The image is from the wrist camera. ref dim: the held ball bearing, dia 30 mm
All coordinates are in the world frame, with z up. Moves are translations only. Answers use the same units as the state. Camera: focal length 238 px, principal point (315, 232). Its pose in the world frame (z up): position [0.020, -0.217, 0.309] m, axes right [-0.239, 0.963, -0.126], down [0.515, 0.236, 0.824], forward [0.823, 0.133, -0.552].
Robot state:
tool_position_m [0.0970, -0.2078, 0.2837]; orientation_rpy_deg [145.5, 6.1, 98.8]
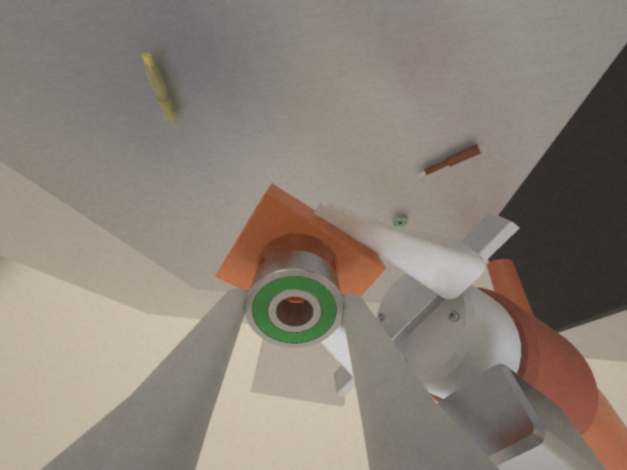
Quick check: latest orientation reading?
[145.5, 6.1, 98.8]
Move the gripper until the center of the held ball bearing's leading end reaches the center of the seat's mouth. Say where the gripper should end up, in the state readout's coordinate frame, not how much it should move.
[0.1037, -0.2078, 0.2741]
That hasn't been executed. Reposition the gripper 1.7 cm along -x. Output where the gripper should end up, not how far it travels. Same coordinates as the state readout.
[0.0800, -0.2078, 0.2837]
